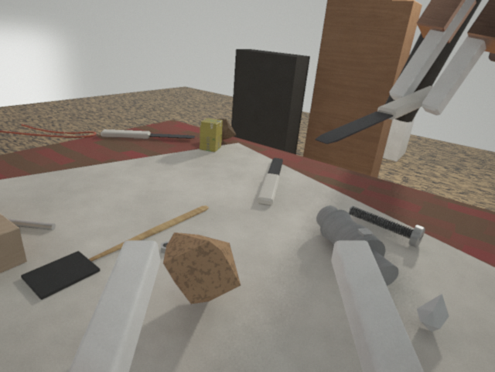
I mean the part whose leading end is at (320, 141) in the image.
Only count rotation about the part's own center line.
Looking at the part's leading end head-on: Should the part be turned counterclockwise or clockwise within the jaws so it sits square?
Clockwise
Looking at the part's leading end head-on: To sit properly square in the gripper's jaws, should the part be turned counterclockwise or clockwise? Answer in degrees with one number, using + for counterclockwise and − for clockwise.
-9
